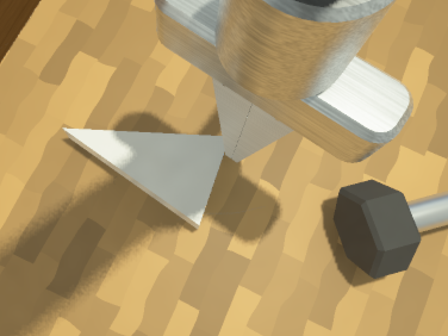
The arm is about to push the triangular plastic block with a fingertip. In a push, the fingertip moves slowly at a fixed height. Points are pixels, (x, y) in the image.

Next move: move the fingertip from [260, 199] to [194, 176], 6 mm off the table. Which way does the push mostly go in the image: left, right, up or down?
left

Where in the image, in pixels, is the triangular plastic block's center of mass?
[163, 166]

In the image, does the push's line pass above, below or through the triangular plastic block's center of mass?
Through it

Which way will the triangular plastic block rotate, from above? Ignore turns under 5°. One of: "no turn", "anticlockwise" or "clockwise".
no turn
